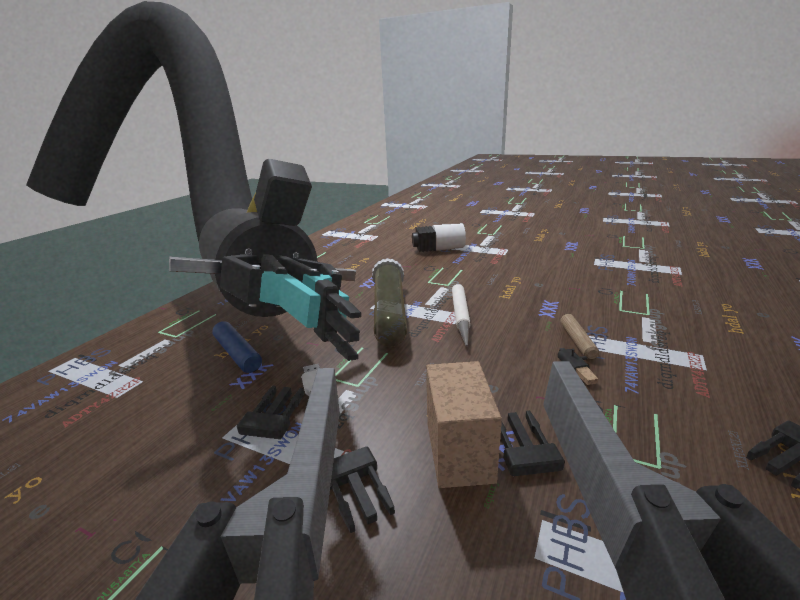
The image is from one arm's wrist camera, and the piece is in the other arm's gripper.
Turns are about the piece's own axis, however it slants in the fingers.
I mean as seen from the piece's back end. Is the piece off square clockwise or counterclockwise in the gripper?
clockwise

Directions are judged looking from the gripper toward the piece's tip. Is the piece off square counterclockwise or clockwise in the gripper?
clockwise

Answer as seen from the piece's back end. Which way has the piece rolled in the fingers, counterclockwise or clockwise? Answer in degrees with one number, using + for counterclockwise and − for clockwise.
-6
